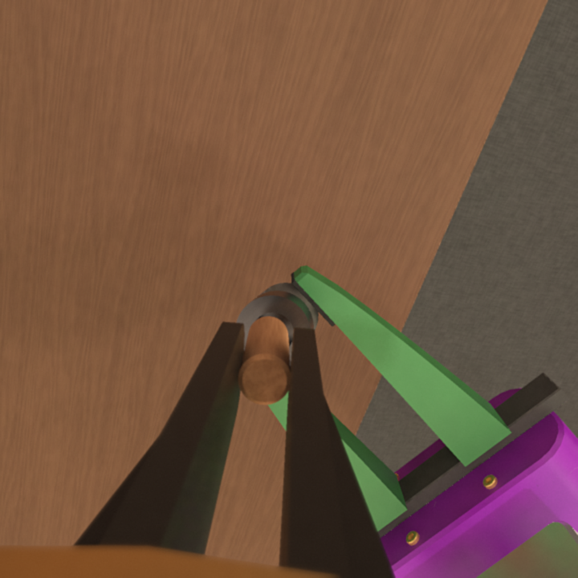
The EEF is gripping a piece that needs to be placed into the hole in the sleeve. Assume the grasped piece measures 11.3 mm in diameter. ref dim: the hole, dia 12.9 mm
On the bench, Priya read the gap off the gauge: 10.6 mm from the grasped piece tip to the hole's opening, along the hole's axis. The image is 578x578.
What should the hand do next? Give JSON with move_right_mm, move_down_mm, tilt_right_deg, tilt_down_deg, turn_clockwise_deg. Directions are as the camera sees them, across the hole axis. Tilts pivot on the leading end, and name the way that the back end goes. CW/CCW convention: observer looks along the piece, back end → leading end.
{"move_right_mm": -0.4, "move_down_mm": 1.7, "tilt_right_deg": -8, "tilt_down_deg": -1, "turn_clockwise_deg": 0}

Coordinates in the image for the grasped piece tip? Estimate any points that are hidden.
[268, 335]

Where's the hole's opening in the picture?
[272, 333]

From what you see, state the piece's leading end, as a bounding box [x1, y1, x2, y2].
[251, 319, 284, 351]

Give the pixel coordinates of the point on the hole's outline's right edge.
[293, 333]

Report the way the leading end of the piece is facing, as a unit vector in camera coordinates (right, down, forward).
[-0.02, -0.15, 0.99]

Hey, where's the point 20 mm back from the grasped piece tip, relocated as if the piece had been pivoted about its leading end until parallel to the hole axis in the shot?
[255, 351]

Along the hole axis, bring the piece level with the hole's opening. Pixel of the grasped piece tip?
[273, 327]
